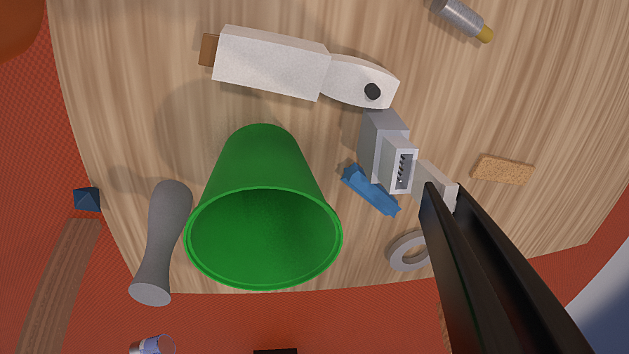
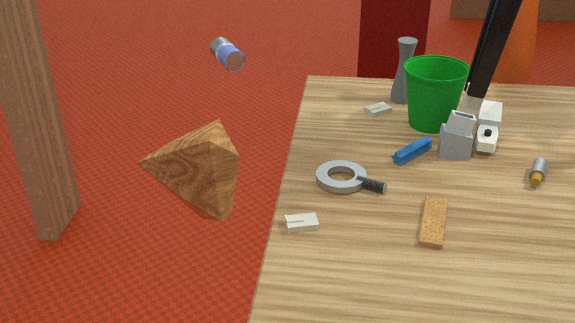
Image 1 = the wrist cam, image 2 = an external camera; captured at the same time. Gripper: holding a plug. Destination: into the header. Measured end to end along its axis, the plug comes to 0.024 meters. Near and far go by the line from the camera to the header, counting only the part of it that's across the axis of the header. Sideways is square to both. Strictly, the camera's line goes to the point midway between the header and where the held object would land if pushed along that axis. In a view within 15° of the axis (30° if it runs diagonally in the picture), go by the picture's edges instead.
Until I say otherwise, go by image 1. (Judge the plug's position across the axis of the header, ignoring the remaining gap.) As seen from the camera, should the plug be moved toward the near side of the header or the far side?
near

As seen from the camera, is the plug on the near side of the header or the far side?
far

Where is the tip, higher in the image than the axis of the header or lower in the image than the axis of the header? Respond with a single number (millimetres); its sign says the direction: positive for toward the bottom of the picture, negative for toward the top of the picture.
-2.8

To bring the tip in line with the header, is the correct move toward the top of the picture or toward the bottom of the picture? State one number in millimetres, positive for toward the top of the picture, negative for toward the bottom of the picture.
-2.8
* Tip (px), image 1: (418, 176)
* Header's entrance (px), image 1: (404, 171)
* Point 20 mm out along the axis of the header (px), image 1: (425, 194)
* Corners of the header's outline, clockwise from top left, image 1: (400, 153), (413, 153), (406, 189), (394, 189)
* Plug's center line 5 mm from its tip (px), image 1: (423, 182)
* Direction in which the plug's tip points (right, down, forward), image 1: [-0.15, -0.44, 0.89]
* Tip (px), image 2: (468, 110)
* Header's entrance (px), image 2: (464, 115)
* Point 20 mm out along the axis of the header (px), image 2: (472, 94)
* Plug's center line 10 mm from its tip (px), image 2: (472, 100)
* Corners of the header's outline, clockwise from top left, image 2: (454, 111), (472, 115), (473, 118), (455, 114)
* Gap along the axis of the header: 6.6 mm
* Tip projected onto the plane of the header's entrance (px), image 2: (465, 117)
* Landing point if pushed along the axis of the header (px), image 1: (411, 170)

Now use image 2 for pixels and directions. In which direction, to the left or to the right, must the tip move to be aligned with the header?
Left

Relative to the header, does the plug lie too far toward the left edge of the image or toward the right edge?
It lies too far toward the right edge.
